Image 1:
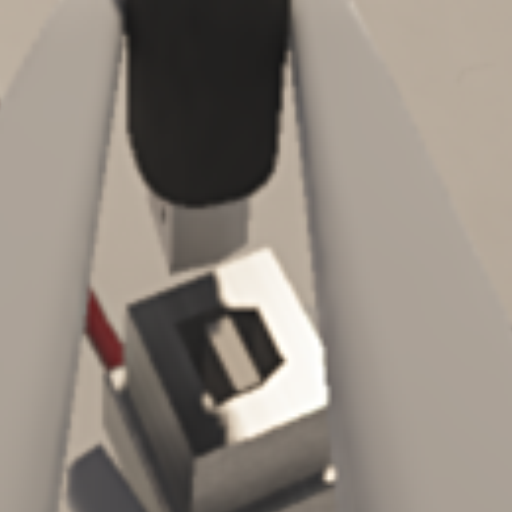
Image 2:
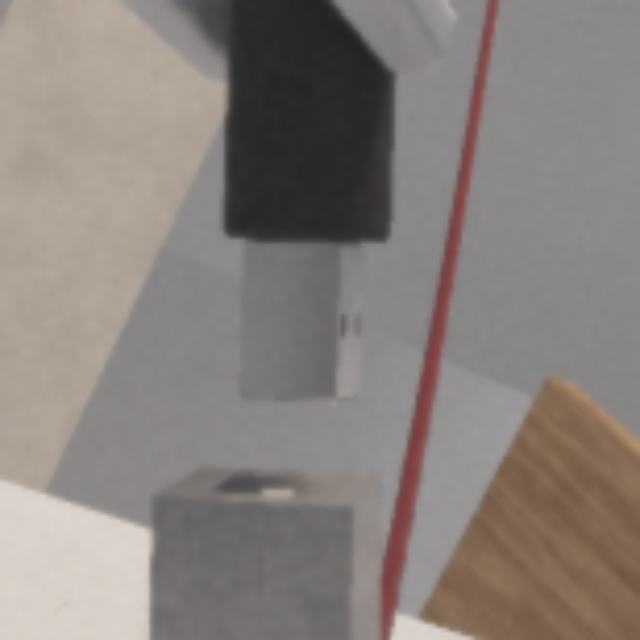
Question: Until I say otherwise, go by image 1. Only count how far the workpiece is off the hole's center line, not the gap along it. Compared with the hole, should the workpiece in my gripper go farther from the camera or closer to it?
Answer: It should go closer to the camera.
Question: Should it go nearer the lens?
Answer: Yes
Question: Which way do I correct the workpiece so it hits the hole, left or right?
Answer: right
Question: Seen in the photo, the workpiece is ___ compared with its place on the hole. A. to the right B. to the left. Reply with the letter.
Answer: B
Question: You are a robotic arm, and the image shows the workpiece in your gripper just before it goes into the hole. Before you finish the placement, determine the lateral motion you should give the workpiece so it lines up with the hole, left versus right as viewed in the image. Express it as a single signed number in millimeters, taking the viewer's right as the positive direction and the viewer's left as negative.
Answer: +3.9 mm
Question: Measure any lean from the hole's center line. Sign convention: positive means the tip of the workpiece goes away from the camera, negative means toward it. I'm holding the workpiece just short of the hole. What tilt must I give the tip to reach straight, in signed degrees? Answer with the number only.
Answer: 1.8
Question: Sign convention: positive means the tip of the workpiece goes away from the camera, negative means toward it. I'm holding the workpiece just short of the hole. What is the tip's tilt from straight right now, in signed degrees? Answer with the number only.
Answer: -1.8
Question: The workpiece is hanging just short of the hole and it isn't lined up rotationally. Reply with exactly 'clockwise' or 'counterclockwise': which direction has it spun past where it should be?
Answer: clockwise
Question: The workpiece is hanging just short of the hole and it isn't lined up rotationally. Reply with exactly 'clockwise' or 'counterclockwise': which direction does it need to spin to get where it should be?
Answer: counterclockwise
